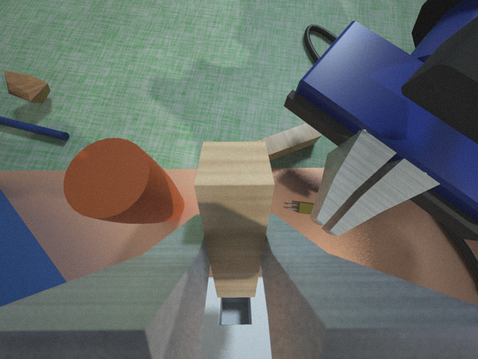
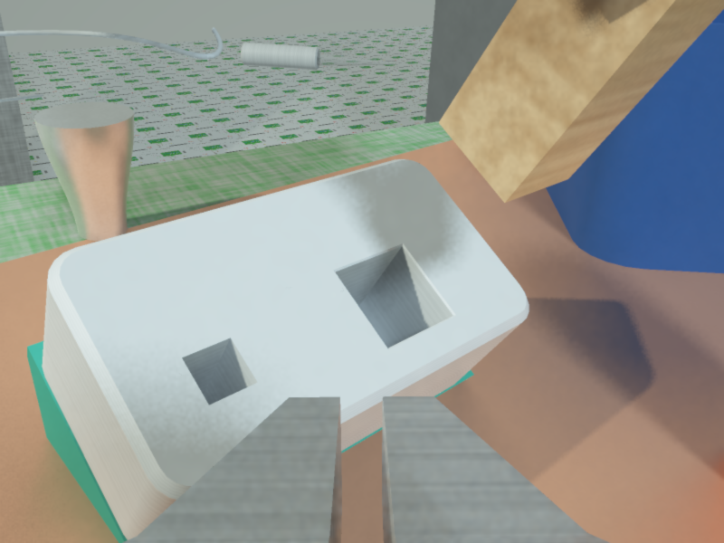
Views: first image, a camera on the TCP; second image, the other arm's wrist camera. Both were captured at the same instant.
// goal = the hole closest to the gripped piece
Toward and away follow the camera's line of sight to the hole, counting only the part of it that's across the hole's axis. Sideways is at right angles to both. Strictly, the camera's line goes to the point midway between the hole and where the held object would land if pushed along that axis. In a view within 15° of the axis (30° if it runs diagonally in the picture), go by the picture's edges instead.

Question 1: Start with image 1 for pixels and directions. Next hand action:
It's lined up and straight, so push it straight in.
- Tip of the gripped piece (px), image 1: [235, 277]
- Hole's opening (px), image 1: [235, 305]
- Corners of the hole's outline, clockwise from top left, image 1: [220, 289], [249, 288], [251, 324], [218, 324]
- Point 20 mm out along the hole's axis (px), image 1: [235, 293]
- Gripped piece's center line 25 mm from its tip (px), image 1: [235, 249]
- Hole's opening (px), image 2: [396, 293]
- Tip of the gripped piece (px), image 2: [504, 151]
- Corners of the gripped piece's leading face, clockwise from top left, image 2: [438, 122], [505, 106], [568, 179], [504, 202]
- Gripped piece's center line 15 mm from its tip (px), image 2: [564, 74]
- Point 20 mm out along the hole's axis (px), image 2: [443, 231]
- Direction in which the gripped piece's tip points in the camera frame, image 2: [-0.38, 0.56, 0.74]
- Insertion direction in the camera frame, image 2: [-0.37, 0.56, 0.74]
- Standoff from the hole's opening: 40.4 mm
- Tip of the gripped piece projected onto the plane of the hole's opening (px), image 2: [394, 294]
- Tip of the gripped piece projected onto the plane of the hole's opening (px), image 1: [236, 305]
